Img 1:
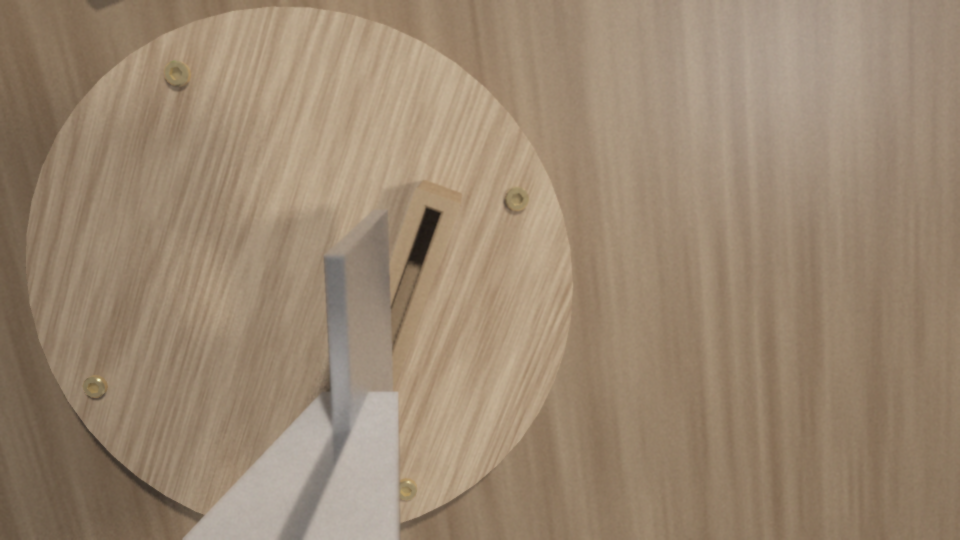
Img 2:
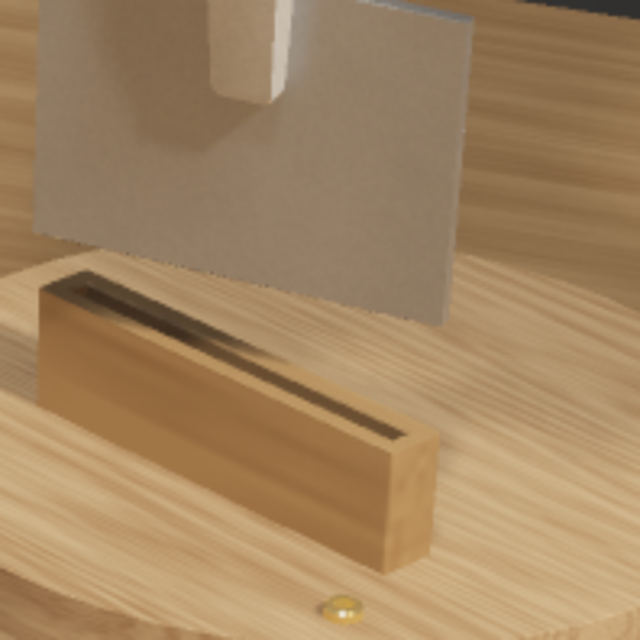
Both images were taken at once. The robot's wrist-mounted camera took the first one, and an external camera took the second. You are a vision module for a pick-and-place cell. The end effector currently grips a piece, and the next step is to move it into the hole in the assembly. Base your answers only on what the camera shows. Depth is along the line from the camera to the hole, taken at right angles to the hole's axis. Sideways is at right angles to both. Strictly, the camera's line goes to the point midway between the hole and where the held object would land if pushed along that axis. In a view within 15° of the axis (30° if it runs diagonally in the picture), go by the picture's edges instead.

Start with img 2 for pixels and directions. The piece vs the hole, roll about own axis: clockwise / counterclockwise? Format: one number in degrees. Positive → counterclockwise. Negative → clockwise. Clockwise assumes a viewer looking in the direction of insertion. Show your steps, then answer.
Across its leading end, its midline runs from [37, 230] to [445, 325]
Matched to the hole, that would run from [81, 206] to [404, 351]
So it's rolled about 20° counterclockwise
Answer: 20
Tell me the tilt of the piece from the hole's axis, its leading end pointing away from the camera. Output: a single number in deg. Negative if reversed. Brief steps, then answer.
If it were straight, the piece would be seen about 65° from end-on
It's seen about 65° from end-on
Its tail end leans 65 - 65 = 0°
Answer: 0
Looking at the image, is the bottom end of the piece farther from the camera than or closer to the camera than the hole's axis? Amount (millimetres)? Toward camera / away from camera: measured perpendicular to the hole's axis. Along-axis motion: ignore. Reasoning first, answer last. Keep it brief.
Img 2: leading end at [238, 276], hole at [234, 358]
Img 1: leading end at [385, 361], hole at [386, 342]
Let g be the gap along the axis, d the offset away from img 2's camera, and s the offset to the right in img 2
s ≈ -0.1 mm
In img 2 it looks 9.8 mm out along the axis: 0.9 g + 0.44 d = 9.8
In img 1 it looks 1.1 mm across the axis (right is positive): -0.72 d - 0.7 s = 1.1
Solving: g = 11.6 mm, d = -1.4 mm
Answer: closer, 1.4 mm
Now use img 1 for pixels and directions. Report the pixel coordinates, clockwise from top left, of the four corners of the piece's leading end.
[373, 209], [387, 209], [396, 499], [383, 499]
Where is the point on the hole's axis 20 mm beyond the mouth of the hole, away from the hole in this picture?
[370, 381]
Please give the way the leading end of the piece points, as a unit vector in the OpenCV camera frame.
[0.00, -0.22, 0.98]
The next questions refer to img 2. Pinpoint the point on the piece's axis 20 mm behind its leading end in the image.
[246, 122]
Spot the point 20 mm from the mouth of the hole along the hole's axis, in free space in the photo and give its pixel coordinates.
[243, 207]
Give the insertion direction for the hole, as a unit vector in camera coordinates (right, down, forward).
[-0.09, 0.85, 0.51]
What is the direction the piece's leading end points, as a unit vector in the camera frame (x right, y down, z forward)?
[-0.09, 0.85, 0.51]
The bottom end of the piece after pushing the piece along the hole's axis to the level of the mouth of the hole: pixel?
[233, 363]
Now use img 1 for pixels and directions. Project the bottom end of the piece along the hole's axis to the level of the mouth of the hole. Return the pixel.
[393, 340]
